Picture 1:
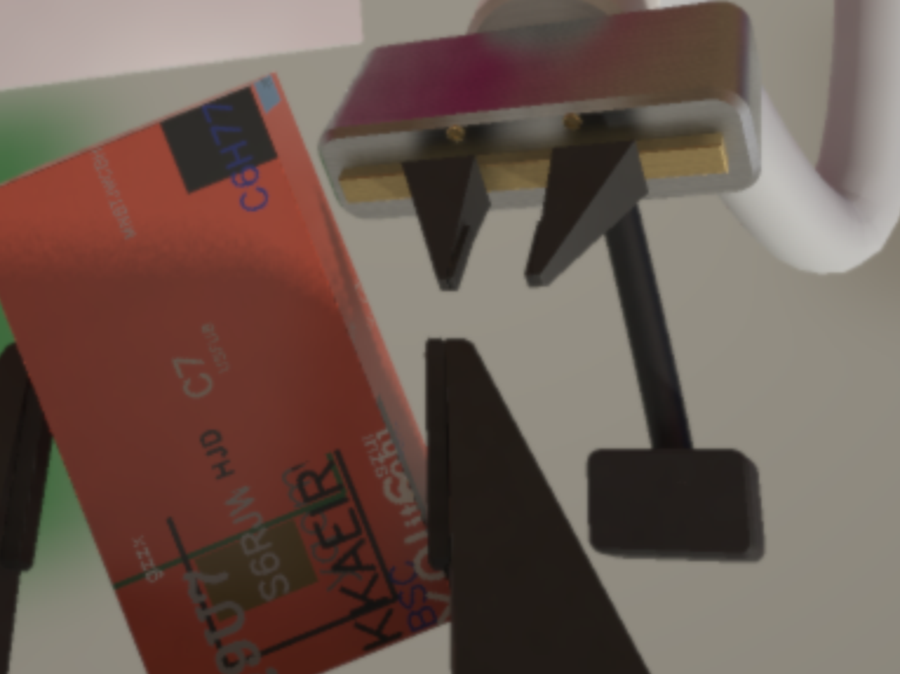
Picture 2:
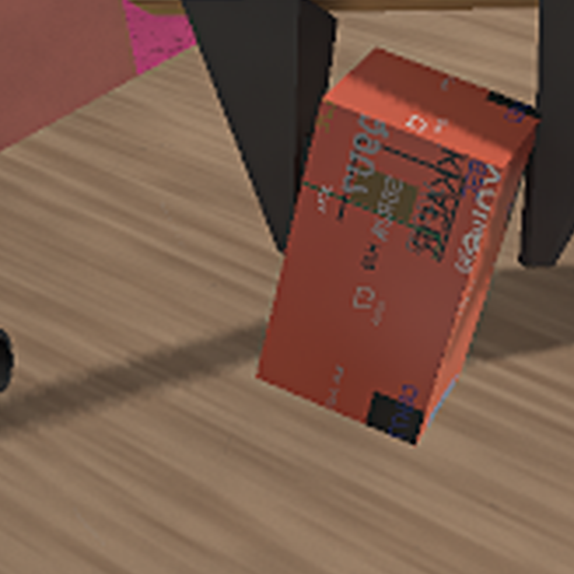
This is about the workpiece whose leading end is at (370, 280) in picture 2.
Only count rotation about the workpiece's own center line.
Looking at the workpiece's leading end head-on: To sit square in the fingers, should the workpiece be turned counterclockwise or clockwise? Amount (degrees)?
Counterclockwise, 22°
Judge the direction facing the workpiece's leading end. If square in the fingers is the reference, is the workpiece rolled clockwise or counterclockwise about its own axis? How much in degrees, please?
Clockwise, 22°
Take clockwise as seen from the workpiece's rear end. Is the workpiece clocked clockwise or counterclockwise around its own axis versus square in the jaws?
Counterclockwise
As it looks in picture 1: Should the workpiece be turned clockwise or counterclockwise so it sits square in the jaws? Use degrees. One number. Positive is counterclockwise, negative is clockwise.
-22
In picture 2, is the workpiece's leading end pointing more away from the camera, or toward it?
Toward
